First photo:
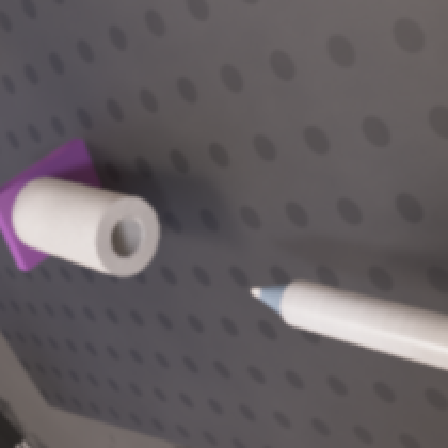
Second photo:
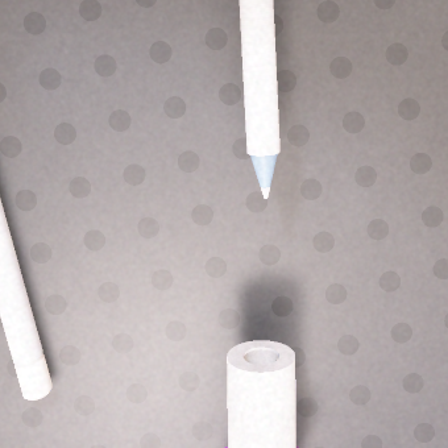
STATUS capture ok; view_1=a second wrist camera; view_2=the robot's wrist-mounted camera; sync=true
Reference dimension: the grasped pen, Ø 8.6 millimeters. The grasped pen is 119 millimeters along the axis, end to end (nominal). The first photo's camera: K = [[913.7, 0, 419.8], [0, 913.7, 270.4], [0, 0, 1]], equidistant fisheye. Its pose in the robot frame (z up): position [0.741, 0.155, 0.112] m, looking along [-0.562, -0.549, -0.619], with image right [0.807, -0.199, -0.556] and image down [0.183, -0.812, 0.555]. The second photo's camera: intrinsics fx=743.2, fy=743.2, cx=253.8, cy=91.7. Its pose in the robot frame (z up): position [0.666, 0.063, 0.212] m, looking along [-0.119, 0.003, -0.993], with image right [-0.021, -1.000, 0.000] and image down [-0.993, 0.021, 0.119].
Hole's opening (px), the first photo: (127, 237)
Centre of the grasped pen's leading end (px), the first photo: (253, 290)
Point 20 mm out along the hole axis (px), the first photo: (182, 252)
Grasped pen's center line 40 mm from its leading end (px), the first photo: (414, 333)
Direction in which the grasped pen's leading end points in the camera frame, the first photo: [-0.79, -0.17, 0.59]
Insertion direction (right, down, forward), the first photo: [-0.81, -0.19, 0.56]
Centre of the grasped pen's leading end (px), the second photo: (265, 198)
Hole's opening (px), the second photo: (261, 355)
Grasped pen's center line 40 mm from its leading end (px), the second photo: (258, 44)
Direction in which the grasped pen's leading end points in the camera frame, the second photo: [0.05, 0.99, 0.13]
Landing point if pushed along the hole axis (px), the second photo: (267, 361)
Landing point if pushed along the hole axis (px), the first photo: (120, 250)

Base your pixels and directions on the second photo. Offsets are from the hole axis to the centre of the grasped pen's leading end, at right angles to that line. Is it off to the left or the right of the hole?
right

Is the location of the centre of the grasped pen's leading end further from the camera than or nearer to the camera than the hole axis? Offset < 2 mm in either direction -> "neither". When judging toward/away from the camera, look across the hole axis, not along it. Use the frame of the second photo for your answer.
Nearer

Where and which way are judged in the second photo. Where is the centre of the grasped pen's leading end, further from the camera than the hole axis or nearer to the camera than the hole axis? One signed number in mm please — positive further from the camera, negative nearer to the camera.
-3.2

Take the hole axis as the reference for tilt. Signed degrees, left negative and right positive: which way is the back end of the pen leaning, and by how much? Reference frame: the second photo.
-2°
